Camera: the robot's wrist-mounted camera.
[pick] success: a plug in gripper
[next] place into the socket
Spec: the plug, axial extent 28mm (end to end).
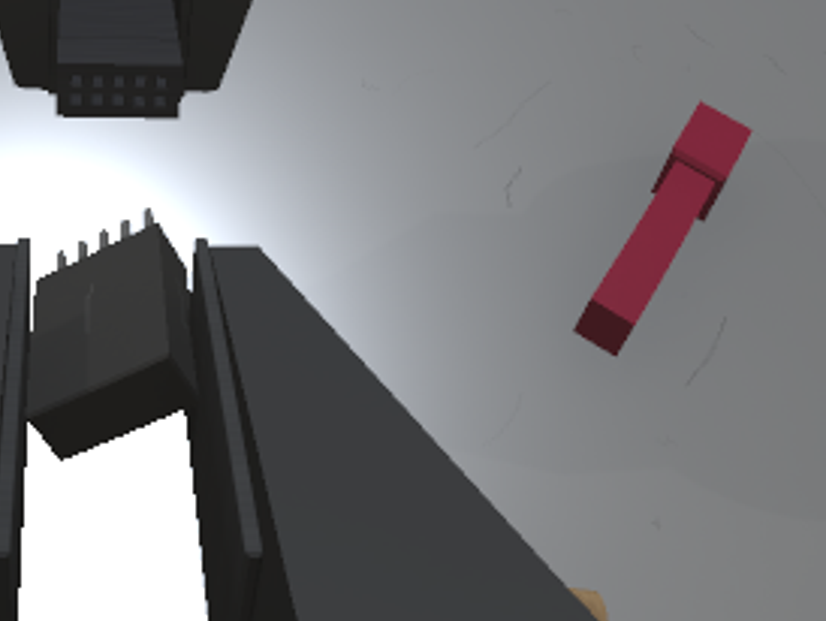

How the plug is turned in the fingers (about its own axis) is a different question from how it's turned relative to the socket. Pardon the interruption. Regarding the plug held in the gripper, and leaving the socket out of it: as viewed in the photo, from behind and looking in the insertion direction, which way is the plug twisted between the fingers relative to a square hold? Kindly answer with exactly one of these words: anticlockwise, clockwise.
anticlockwise

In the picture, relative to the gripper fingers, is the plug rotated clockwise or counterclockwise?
It's rotated counterclockwise.

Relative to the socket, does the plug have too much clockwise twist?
No.

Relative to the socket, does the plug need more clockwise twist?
Yes.

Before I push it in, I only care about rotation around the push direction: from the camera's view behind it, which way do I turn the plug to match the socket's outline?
Clockwise

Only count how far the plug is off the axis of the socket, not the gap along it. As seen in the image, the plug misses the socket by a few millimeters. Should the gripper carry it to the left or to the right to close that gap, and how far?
To the right, 1.6 mm

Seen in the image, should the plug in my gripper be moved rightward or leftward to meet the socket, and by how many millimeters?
Rightward, 1.6 mm

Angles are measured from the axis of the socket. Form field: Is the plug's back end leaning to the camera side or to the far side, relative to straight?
The back end leans 4° to the camera side.

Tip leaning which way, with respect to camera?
Away from the camera.

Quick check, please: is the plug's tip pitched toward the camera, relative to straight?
No

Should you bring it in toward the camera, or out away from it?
In toward the camera

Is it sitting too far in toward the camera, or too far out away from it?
Too far out away from it

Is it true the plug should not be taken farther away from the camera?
Yes
